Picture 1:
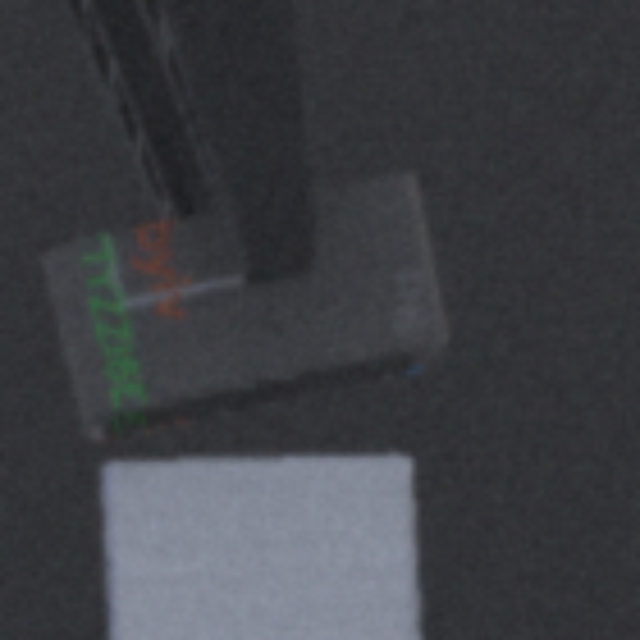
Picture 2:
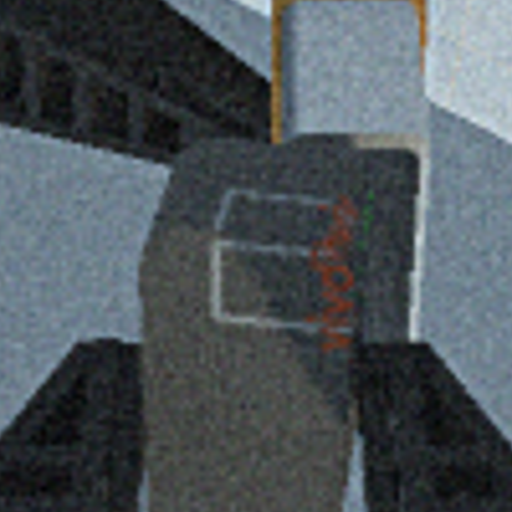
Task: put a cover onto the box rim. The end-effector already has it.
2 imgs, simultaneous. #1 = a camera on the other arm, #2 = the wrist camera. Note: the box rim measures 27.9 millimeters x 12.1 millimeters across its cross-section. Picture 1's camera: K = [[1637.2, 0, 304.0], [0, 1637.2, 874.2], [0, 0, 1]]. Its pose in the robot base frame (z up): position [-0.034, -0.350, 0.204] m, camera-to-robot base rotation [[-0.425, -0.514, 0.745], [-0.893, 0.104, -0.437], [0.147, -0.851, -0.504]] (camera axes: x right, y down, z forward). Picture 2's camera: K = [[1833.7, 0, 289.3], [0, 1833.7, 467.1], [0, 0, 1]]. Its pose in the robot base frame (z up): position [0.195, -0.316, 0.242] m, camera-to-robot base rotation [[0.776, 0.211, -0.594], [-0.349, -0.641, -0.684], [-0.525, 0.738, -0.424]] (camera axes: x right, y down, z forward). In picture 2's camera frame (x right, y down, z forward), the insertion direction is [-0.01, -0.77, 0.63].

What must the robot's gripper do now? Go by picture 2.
Tilt the cover's tail end 8° right and 11° to the far side, pivoting on its leading end. Move the cover 7.4 mm right. Then push it straight on.

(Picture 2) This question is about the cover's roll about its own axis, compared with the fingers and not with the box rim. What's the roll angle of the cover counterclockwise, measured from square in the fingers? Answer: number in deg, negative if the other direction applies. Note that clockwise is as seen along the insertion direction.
-1

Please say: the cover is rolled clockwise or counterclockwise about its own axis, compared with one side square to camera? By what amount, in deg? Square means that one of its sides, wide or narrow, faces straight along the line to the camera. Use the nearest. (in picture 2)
Counterclockwise, 11°
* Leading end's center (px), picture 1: (263, 394)
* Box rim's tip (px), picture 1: (254, 476)
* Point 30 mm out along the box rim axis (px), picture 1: (239, 157)
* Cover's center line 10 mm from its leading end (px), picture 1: (238, 279)
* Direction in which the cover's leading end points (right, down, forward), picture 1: [0.22, 0.96, 0.15]
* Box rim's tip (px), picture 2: (353, 256)
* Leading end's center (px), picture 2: (269, 306)
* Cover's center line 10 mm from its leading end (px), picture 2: (251, 375)
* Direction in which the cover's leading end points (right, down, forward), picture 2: [0.14, -0.63, 0.76]
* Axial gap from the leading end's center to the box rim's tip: 5.4 mm
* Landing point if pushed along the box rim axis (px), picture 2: (269, 262)
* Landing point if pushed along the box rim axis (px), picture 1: (266, 454)

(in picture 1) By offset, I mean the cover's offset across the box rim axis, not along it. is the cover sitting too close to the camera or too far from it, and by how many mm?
too close to the camera, 7.3 mm

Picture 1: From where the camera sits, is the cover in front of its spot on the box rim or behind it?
in front
